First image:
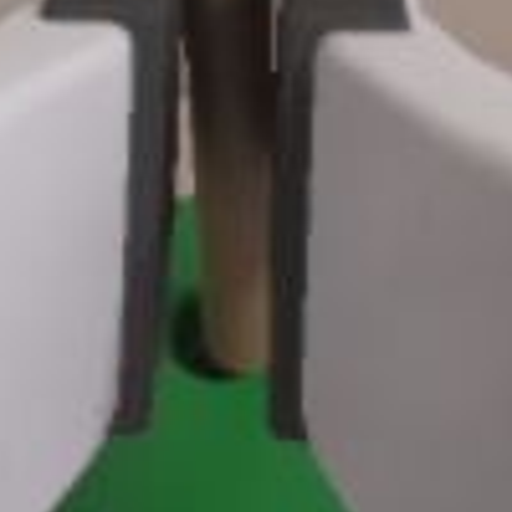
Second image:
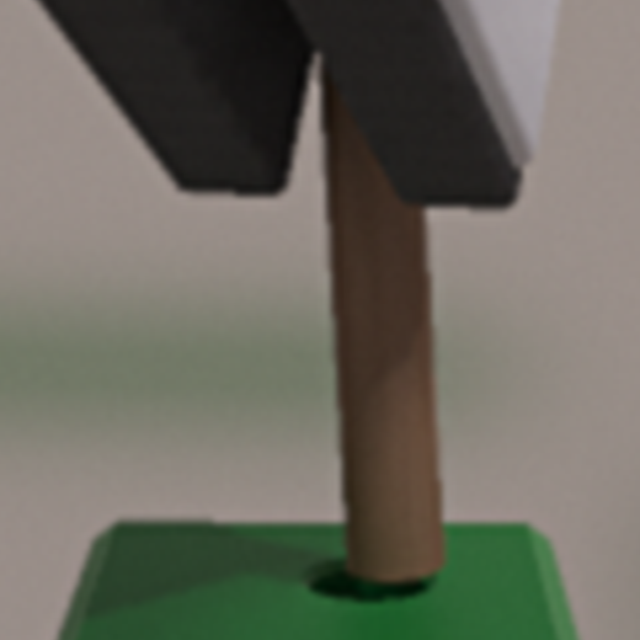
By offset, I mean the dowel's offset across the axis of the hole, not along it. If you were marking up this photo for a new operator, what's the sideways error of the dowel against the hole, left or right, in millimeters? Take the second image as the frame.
Right, 1.4 mm
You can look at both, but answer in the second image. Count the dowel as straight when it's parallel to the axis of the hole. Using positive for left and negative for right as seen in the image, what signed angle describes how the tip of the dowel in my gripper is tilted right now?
-3.5°
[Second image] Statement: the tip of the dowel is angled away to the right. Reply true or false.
true
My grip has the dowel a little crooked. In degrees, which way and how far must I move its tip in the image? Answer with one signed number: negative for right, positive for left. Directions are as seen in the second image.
3.5°
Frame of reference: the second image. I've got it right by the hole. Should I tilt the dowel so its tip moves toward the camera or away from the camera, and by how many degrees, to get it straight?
Tip toward the camera, 2.2°
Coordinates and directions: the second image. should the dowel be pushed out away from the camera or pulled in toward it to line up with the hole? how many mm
pushed out away from the camera, 1.5 mm
